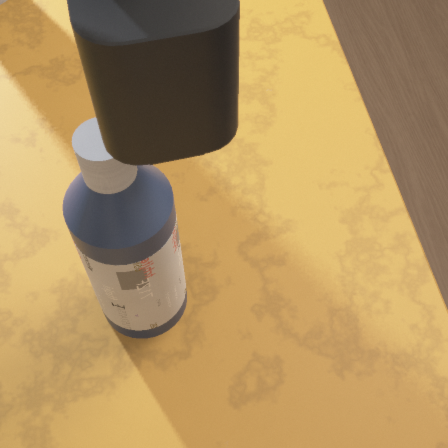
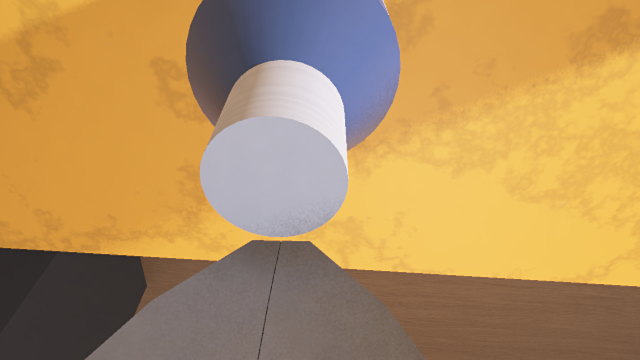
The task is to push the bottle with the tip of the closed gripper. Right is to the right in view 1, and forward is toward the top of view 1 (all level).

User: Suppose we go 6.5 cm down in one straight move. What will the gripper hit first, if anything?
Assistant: The bottle
